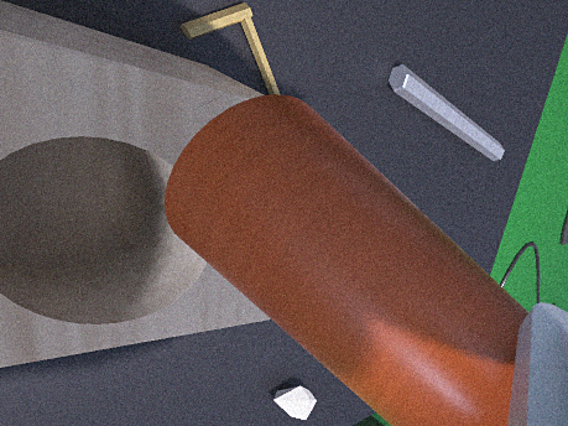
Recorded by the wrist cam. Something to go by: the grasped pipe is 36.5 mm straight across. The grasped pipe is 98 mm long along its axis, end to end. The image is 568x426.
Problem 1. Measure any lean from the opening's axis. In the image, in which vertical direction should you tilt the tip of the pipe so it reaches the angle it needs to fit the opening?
Down
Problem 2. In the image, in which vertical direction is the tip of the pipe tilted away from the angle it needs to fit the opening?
Up
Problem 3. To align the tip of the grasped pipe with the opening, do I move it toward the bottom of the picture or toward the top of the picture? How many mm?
26 mm down
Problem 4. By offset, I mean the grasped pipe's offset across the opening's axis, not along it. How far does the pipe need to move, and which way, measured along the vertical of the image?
26 mm toward the bottom
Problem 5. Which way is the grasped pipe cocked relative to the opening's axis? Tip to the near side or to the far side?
Near side
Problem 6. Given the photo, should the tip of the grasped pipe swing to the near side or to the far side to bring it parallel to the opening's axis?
Far side
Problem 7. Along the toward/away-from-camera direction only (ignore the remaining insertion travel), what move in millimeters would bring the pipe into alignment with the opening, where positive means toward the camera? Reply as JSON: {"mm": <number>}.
{"mm": 4}
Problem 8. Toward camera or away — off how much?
4 mm away from the camera.
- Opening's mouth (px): [111, 240]
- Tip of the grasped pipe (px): [254, 179]
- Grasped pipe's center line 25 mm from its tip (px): [349, 266]
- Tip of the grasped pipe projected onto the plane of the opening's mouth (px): [215, 155]
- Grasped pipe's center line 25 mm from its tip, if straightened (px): [341, 232]
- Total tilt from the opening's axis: 24°
